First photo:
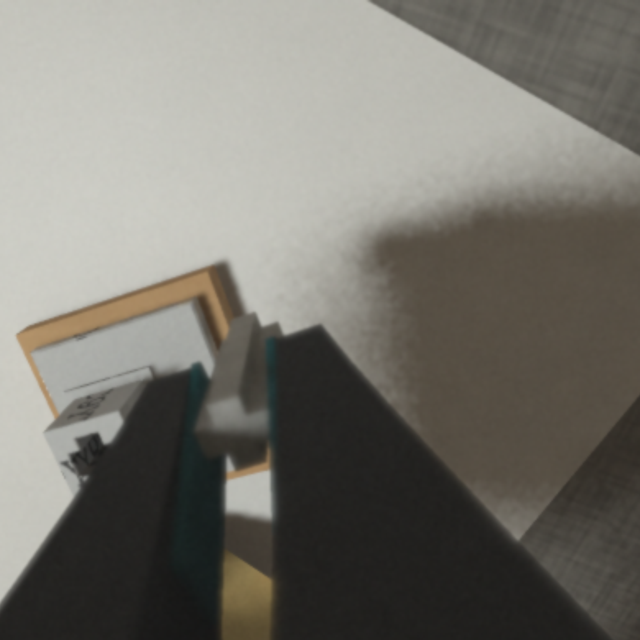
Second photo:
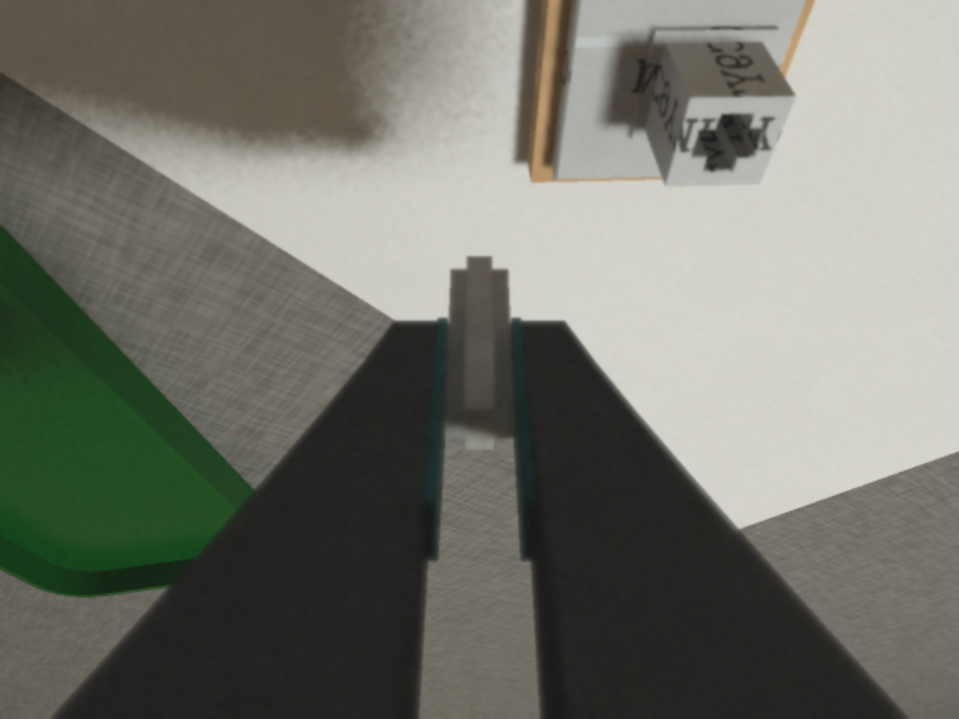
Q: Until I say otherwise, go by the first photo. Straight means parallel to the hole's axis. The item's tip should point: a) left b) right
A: b
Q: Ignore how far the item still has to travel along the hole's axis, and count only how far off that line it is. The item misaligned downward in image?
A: No
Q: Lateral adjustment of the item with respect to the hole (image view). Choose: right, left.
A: Left
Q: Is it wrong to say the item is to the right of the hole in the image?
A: No
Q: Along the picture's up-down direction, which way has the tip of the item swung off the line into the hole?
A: Upward
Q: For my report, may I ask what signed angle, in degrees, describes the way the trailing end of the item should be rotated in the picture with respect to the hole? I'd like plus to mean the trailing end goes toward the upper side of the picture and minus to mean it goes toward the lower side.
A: +2.1°
